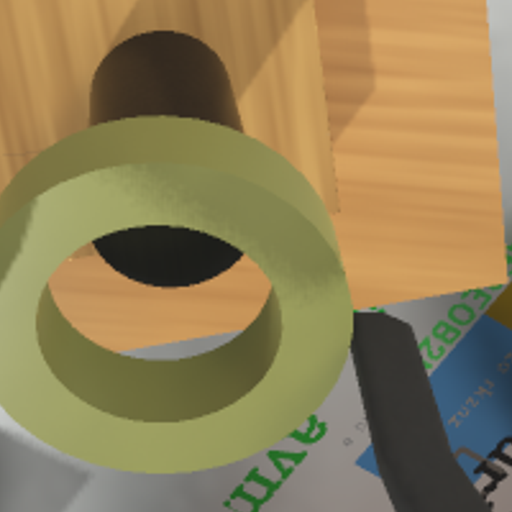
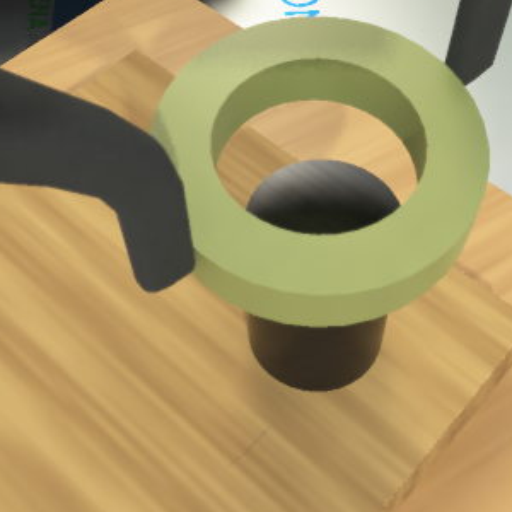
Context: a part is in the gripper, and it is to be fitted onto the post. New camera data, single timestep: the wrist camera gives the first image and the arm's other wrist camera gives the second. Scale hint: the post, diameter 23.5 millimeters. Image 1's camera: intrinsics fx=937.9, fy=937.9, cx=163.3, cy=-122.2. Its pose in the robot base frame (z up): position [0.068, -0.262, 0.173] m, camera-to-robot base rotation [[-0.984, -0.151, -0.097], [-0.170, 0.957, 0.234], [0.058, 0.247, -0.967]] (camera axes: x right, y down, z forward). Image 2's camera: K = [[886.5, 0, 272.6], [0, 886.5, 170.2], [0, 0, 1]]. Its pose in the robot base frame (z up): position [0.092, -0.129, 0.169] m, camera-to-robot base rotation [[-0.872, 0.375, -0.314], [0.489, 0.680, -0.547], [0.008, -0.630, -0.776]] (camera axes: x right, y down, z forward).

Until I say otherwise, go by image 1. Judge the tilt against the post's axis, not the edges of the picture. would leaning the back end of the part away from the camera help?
no
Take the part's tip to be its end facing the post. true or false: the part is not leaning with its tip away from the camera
true
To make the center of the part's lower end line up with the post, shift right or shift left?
right
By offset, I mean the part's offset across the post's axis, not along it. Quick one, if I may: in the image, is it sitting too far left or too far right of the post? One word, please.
left
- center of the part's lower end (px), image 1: (159, 270)
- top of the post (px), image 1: (174, 211)
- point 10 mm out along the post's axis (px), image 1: (180, 259)
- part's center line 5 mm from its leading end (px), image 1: (159, 301)
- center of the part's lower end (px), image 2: (315, 179)
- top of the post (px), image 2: (324, 220)
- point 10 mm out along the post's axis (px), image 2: (328, 178)
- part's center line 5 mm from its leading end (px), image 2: (317, 158)
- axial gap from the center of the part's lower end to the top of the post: 12 mm
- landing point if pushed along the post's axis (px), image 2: (312, 230)
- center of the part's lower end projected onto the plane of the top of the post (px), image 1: (155, 212)
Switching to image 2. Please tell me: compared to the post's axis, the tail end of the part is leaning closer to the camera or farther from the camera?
closer
